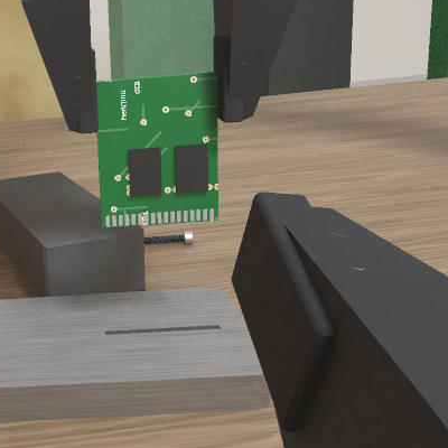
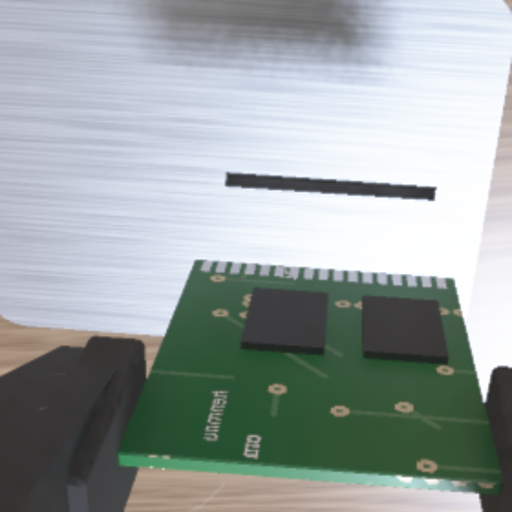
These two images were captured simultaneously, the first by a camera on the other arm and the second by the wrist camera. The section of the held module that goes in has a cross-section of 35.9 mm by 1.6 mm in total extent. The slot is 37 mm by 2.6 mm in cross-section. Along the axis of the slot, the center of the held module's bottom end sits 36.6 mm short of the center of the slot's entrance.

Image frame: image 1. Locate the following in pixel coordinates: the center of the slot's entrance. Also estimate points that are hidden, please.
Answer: (162, 329)
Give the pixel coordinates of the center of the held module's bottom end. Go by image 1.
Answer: (159, 223)
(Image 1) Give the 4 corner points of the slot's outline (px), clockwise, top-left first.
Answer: (104, 331), (218, 325), (220, 328), (105, 334)
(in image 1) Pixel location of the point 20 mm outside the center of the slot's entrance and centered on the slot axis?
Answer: (160, 272)
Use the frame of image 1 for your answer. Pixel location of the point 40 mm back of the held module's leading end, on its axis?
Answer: (155, 96)
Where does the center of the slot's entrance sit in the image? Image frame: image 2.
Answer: (330, 186)
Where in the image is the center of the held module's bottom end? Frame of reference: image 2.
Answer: (323, 273)
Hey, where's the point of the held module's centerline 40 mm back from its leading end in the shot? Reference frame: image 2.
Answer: (311, 437)
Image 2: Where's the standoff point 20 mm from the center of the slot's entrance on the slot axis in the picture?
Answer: (327, 228)
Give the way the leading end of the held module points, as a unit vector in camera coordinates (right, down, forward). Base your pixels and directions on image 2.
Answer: [0.06, -0.52, 0.85]
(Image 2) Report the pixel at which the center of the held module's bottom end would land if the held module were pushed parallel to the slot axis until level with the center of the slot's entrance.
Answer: (330, 188)
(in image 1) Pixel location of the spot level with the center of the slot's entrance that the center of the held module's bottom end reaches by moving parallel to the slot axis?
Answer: (162, 330)
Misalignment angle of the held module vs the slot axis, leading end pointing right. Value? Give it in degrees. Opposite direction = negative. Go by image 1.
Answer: 0.1
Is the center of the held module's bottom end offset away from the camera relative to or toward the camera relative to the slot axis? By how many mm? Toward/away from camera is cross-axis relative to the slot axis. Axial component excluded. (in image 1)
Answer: 0 mm
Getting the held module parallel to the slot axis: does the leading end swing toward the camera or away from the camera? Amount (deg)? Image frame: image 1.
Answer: 0.0°
